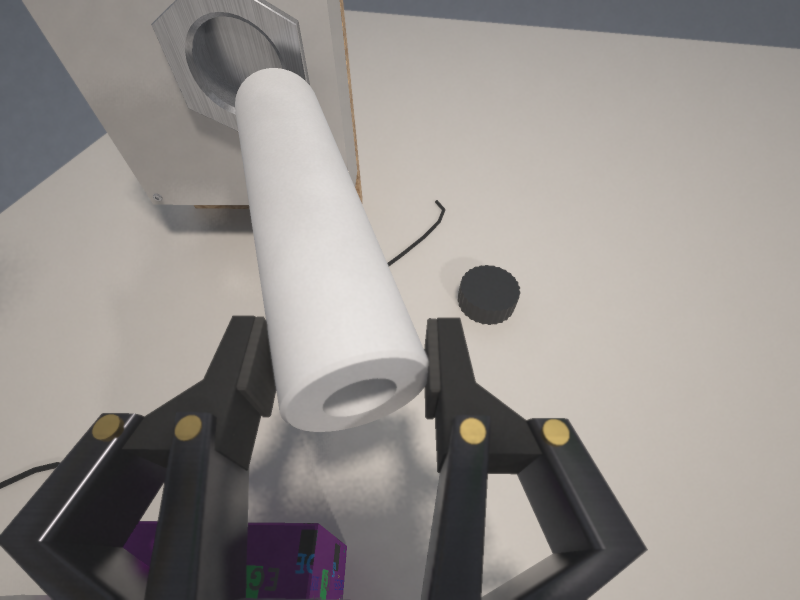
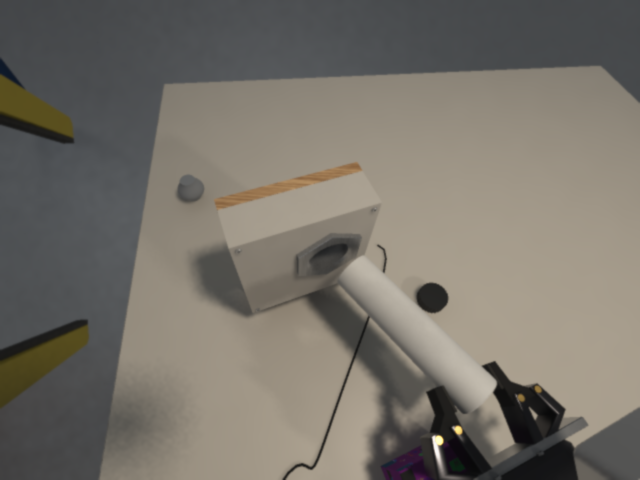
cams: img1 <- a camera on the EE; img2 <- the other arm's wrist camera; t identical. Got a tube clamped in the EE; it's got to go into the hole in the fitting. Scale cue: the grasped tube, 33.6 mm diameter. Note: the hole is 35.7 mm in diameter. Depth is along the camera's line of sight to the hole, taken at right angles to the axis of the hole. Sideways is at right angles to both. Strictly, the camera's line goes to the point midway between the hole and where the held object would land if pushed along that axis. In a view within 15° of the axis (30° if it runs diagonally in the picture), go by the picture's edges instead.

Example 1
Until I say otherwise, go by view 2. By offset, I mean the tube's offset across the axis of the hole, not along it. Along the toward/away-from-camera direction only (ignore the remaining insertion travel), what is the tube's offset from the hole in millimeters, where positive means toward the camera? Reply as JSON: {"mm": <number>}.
{"mm": -15.6}
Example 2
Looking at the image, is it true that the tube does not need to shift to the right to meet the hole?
Yes
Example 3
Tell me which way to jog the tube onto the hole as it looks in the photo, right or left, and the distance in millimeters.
Left, 12.4 millimeters
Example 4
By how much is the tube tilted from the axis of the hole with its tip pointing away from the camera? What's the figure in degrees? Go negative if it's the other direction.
-6
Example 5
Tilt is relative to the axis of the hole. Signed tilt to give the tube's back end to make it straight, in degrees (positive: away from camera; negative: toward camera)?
-6°
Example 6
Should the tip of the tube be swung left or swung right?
It should be swung right.
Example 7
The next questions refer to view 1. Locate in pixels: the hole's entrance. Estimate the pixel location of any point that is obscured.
(237, 70)
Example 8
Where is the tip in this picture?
(279, 112)
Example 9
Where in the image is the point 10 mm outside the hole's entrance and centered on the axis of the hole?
(231, 81)
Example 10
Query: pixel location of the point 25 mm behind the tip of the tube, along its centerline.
(287, 143)
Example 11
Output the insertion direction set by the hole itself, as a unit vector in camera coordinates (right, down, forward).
[0.01, -0.80, 0.60]
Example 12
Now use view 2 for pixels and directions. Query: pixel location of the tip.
(351, 269)
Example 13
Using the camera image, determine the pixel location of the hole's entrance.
(329, 257)
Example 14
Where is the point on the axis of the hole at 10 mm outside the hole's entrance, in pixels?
(334, 267)
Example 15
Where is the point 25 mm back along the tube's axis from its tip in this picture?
(372, 290)
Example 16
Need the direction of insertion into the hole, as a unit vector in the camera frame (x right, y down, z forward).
[-0.37, -0.80, 0.47]
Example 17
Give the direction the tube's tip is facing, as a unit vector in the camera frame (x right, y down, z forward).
[-0.65, -0.66, 0.38]
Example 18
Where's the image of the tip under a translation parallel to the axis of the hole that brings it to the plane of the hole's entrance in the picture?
(346, 258)
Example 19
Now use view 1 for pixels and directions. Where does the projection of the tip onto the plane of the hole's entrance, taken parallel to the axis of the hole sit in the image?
(284, 98)
